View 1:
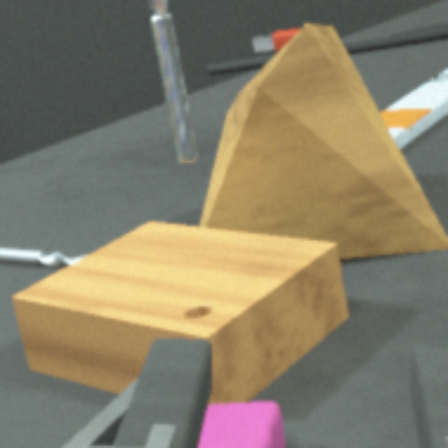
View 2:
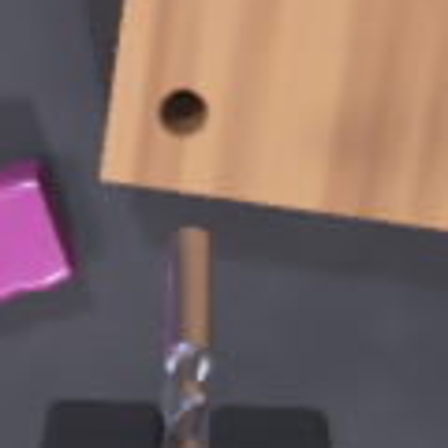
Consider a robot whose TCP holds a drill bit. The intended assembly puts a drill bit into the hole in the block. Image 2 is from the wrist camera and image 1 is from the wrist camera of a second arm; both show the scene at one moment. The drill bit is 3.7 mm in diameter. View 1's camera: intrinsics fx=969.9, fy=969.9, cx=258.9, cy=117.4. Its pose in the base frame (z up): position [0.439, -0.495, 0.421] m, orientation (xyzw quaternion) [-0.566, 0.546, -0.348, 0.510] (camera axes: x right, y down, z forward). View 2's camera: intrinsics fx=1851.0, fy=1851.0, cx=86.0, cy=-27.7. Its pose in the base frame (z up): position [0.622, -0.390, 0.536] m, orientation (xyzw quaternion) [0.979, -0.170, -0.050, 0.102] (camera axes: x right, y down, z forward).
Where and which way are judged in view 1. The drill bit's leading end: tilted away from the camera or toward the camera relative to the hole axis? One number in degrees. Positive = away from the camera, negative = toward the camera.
0

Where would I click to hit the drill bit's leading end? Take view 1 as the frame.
(188,160)

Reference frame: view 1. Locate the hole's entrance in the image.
(198,310)

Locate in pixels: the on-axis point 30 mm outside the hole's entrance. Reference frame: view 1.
(168,159)

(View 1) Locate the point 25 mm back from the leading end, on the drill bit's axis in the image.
(162,23)

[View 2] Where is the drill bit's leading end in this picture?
(190,244)

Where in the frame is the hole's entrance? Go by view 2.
(183,113)

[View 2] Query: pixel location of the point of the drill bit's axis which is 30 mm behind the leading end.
(187,386)

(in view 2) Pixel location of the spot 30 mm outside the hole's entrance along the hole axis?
(179,208)

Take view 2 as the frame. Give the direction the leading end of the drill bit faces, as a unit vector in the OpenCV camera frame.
[0.06, -0.22, 0.97]

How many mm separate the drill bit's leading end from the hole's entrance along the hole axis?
29.6 mm

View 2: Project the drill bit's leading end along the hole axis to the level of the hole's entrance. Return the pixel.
(192,145)

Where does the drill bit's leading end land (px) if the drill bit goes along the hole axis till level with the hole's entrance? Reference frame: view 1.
(217,310)

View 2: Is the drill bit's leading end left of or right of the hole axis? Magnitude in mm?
Right, 1.1 mm

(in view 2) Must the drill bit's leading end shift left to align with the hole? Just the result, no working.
Yes
